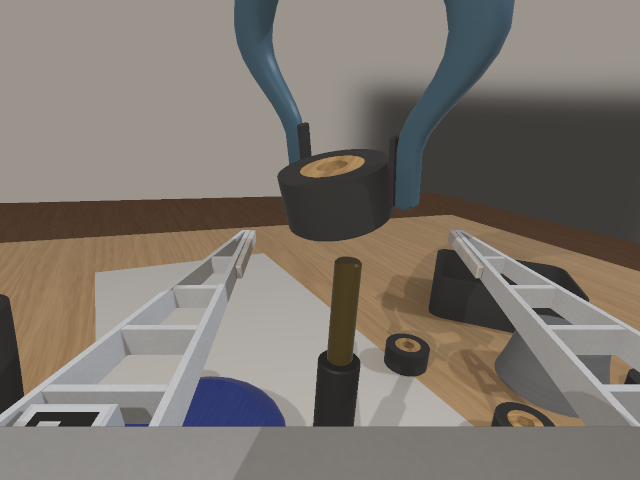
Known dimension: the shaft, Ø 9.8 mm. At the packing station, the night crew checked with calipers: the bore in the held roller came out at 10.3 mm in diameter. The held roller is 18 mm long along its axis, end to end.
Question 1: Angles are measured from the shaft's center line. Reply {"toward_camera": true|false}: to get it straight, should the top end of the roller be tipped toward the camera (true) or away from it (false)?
{"toward_camera": false}
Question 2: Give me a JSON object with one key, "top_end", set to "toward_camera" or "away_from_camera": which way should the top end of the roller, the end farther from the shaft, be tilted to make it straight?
{"top_end": "away_from_camera"}
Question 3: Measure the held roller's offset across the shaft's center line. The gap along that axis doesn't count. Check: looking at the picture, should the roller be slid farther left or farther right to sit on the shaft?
Farther right
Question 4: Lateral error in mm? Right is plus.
-4.1 mm
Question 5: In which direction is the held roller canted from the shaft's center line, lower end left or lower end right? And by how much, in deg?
13° right
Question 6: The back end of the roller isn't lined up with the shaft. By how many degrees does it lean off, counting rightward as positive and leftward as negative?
-13°
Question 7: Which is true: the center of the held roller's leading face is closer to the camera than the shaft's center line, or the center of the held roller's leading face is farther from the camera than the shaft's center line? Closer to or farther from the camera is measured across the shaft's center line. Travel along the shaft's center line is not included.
farther
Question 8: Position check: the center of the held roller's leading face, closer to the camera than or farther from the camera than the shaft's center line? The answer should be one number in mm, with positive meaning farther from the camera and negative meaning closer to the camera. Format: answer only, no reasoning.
2.5
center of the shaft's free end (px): (348, 260)
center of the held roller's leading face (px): (340, 217)
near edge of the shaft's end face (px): (348, 264)
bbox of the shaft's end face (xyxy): [337, 256, 360, 264]
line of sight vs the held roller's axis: 66°
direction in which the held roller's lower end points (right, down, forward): [0.17, 0.87, 0.46]
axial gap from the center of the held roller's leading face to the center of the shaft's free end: 14.7 mm
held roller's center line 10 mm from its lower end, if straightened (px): (342, 188)
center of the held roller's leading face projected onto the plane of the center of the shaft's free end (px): (337, 257)
